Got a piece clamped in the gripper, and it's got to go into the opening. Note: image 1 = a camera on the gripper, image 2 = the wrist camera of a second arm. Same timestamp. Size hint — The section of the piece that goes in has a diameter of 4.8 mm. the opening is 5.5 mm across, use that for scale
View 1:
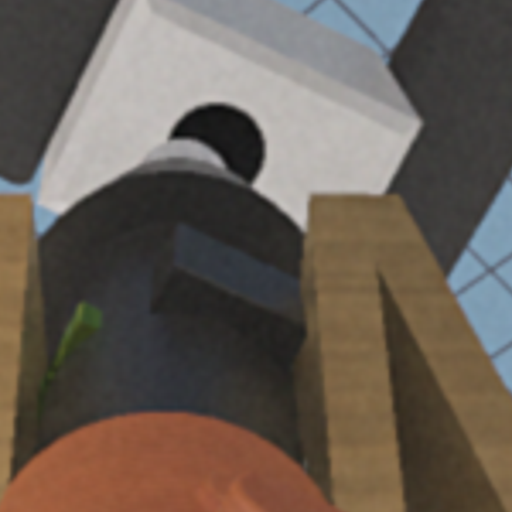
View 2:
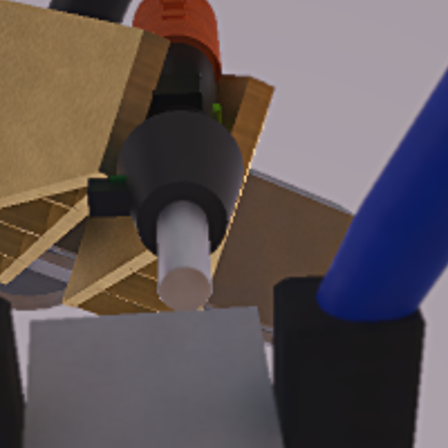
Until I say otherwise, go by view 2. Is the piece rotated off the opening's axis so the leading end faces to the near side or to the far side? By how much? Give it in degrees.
Near side, 1°
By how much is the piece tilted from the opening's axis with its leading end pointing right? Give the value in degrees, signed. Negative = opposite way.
-2
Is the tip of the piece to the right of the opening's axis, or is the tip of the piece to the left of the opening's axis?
Right
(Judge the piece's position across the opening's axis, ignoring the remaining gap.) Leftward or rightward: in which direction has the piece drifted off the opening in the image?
Rightward
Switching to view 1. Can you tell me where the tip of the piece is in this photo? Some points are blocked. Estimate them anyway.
(181,185)
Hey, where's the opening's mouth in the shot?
(215,151)
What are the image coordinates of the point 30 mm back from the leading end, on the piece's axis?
(171,400)
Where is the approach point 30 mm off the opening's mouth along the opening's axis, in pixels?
(248,330)
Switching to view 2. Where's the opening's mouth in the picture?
(161,372)
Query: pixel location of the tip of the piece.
(185,289)
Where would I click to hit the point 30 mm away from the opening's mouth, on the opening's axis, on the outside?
(147,193)
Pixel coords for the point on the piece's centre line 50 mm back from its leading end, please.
(176,61)
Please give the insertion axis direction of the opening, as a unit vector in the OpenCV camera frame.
[0.07, 0.68, -0.73]
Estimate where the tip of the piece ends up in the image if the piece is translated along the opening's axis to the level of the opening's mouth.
(193,368)
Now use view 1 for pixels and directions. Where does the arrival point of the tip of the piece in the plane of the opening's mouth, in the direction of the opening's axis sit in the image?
(175,129)
